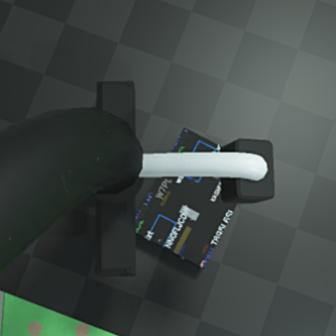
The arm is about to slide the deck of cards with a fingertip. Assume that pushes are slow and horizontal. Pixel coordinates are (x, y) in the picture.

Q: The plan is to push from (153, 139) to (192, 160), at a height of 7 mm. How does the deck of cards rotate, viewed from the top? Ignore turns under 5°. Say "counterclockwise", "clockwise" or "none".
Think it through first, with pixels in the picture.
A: In the picture, it goes mostly right.
The center of mass is at (193, 198).
The push's line passes above the center of mass.
Pushing right, above the center of mass, turns it clockwise.
Answer: clockwise
